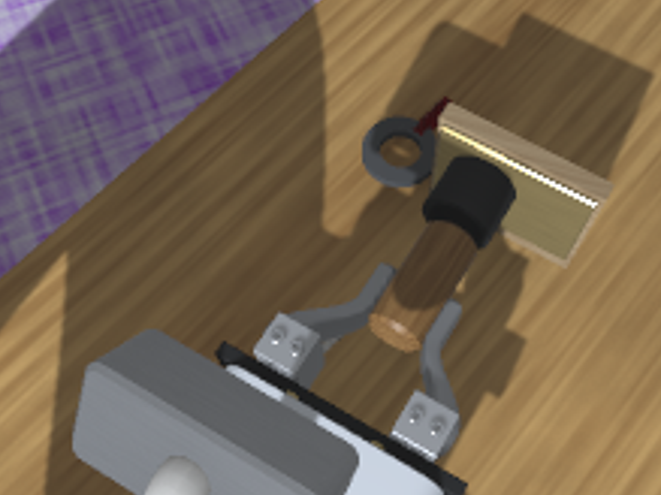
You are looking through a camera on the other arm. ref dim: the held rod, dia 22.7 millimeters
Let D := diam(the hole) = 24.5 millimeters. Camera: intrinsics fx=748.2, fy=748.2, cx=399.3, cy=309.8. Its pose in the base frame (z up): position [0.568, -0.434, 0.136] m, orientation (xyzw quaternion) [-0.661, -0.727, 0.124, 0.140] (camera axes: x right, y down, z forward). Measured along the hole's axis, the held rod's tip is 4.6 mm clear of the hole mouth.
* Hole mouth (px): (455, 225)
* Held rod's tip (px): (453, 236)
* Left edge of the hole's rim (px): (428, 208)
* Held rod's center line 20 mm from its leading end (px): (429, 276)
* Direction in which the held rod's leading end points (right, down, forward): [0.50, -0.80, 0.34]
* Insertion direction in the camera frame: [0.50, -0.80, 0.34]
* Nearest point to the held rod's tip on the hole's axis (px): (449, 234)
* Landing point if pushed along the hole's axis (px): (459, 227)
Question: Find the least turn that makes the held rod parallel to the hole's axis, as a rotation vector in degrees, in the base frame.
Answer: [0, 0, 0]
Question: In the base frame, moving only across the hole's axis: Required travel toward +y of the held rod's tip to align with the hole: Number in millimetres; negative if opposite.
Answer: -2
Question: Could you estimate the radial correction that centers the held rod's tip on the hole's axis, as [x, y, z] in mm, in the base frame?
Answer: [-0.8, -1.8, 0.0]
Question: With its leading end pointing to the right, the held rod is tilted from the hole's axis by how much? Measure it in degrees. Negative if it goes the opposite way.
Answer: 0
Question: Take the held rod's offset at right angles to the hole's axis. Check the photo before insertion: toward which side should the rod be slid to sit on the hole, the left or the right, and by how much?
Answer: The left, 2 mm
